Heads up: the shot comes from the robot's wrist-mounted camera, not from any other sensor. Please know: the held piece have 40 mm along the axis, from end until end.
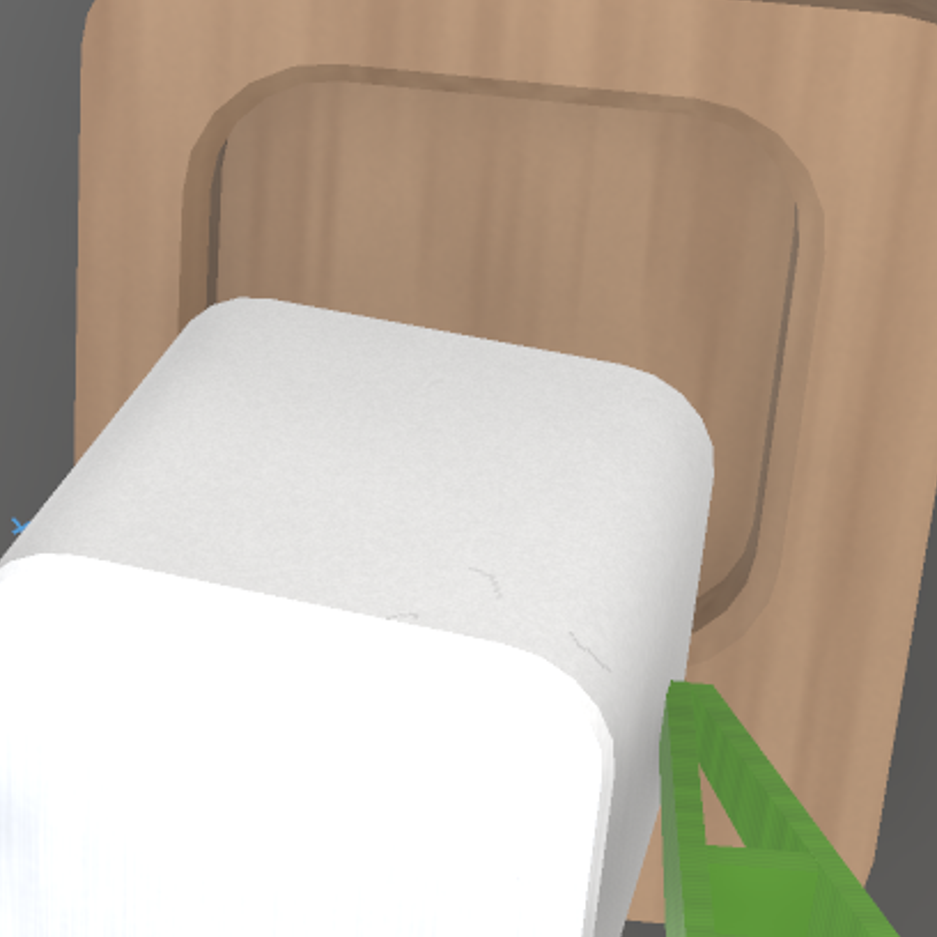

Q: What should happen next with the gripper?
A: Swing the held piece's tail end 10° right and 7° towards the camera, pivoting on its leading end. Move the held piece 2.6 mm right and 11.6 mm towards the camera. Then guide it straight in.
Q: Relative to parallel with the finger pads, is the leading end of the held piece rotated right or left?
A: Right
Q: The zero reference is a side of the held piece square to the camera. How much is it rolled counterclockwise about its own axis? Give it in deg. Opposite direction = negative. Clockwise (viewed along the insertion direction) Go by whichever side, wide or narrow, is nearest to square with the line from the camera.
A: 18
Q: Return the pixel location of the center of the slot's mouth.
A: (489, 384)
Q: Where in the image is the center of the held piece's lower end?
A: (427, 567)
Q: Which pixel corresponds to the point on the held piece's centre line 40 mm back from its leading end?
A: (272, 873)
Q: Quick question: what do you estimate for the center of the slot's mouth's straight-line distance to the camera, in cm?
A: 20.8 cm
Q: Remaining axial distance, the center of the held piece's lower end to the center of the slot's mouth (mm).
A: 12.4 mm
